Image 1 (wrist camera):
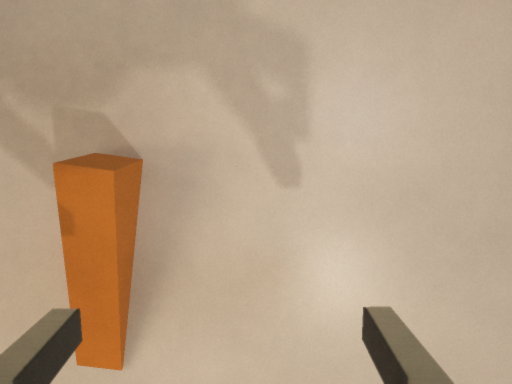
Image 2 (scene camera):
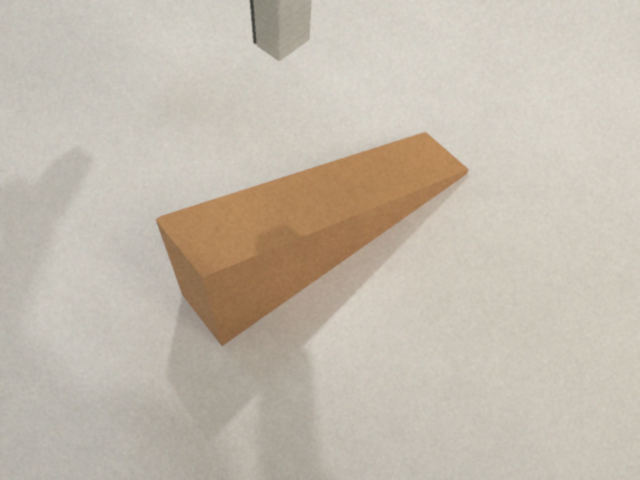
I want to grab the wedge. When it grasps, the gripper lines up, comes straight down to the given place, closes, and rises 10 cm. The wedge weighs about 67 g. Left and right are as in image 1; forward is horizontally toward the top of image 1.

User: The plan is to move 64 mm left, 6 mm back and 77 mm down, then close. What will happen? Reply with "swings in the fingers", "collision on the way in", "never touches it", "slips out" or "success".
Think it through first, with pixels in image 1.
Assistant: Open fingertips: (13, 264) and (199, 264)
Their height above the table: 10 mm
Way in: clear.
The fingers overlap it by 20 mm from their tips.
Width at the pads: 25 mm
Once gripped, the pads press on it about 5° from head-on.
Weight: about 67 g
Center of mass: (102, 242), 13 mm horizontally from the middle of where it's gripped
The pads can hold that.
Answer: success
